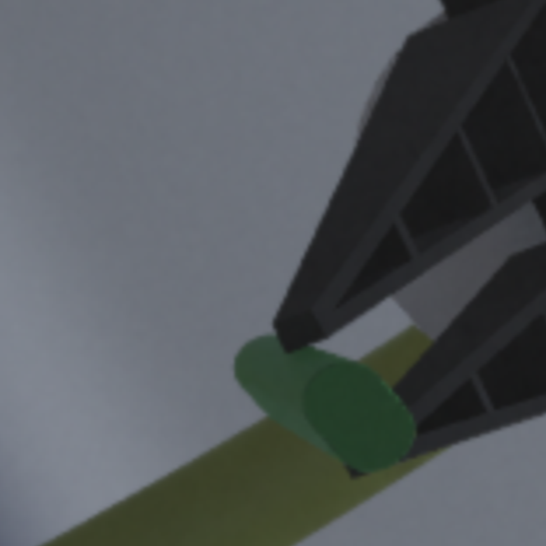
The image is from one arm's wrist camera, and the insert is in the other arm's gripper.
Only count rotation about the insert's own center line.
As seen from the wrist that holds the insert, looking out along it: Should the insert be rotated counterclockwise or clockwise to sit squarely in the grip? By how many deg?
Counterclockwise, 12.8 degrees
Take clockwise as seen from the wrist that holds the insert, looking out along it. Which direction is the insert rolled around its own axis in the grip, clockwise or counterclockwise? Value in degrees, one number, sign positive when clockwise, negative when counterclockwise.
+12.8
